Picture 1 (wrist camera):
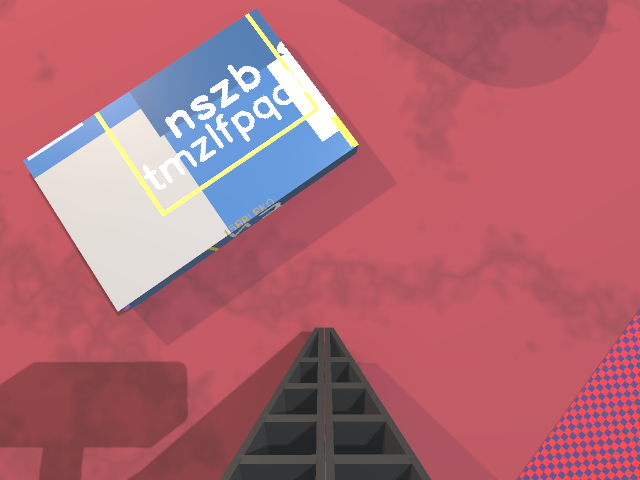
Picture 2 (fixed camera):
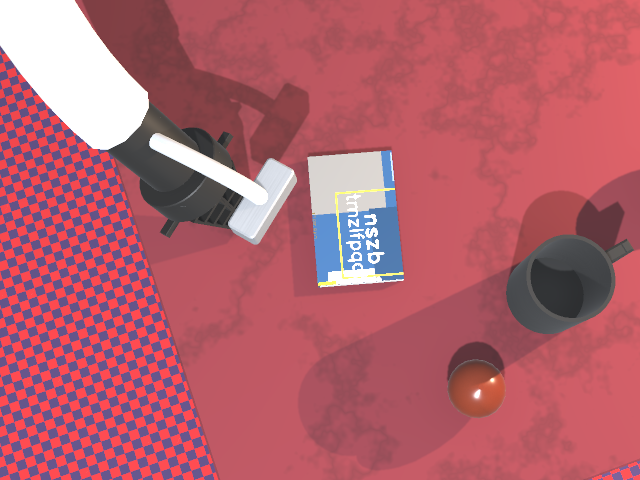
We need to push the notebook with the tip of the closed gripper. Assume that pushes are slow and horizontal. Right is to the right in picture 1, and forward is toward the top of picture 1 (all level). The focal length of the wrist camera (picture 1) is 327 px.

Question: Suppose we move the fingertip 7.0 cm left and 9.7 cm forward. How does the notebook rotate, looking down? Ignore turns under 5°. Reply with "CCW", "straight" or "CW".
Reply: straight

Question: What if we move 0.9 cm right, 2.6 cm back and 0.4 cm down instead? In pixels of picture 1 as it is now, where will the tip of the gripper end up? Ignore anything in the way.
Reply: (345, 402)

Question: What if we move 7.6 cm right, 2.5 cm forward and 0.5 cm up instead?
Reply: (505, 284)
